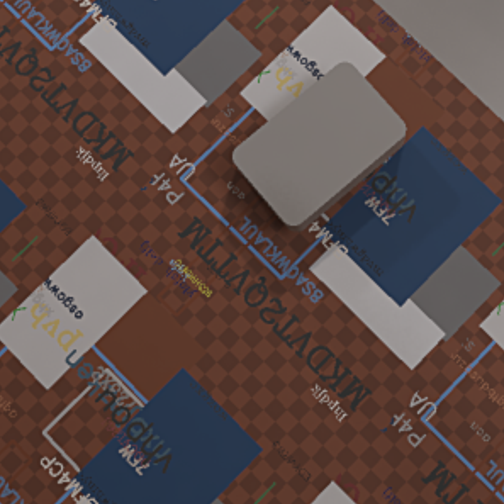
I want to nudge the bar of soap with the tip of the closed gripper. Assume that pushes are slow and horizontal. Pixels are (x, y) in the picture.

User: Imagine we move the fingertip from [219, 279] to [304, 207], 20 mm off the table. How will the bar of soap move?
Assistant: It slides, and turns counterclockwise by about 15° (seen from above).
